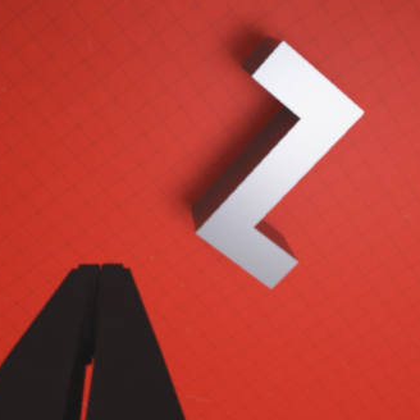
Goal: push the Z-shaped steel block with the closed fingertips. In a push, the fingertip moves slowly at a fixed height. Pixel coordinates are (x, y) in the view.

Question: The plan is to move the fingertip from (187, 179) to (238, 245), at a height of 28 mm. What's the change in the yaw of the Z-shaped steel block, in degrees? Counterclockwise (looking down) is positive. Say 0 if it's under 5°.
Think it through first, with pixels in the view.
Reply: In the view, it goes mostly down.
The center of mass is at (269, 164). Projected to the push's height, it's at (274, 171).
The push's line passes left of the center of mass.
Pushing down, left of the center of mass, turns it counterclockwise.
Answer: 25
